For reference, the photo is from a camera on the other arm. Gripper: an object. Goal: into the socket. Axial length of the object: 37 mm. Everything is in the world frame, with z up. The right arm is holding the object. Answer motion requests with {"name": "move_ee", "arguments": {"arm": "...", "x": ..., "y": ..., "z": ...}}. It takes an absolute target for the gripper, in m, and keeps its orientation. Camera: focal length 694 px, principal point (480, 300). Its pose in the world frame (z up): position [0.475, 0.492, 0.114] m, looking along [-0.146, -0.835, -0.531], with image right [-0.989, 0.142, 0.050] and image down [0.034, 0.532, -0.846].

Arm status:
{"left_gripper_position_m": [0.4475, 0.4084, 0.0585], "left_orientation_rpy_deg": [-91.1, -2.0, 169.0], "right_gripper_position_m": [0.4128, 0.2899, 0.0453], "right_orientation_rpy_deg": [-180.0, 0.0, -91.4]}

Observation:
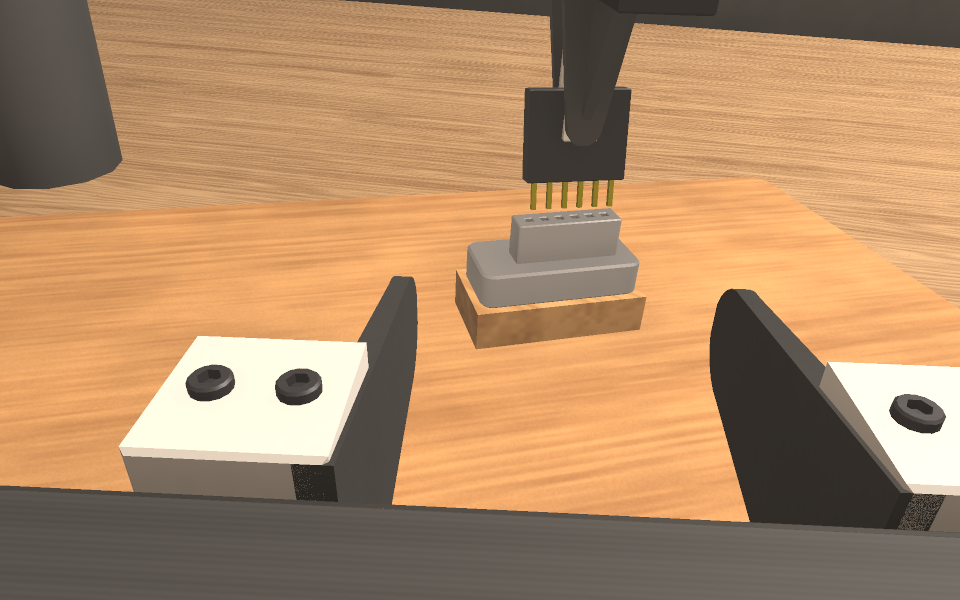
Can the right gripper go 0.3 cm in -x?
{"name": "move_ee", "arguments": {"arm": "right", "x": 0.4098, "y": 0.2899, "z": 0.0453}}
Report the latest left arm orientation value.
[-91.1, -2.0, 169.0]
